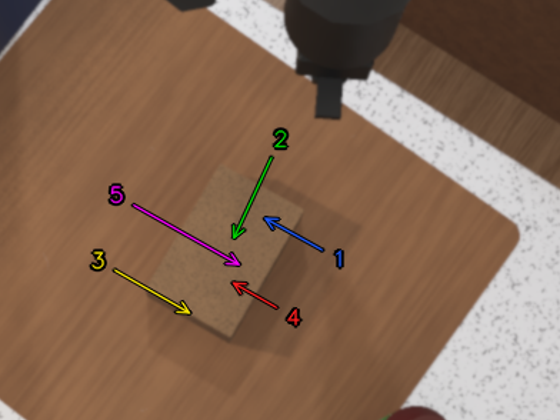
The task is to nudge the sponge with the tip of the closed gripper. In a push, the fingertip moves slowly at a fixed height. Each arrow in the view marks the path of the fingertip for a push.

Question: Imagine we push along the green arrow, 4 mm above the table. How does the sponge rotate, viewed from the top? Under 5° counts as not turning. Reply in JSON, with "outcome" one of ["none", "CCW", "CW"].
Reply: {"outcome": "none"}
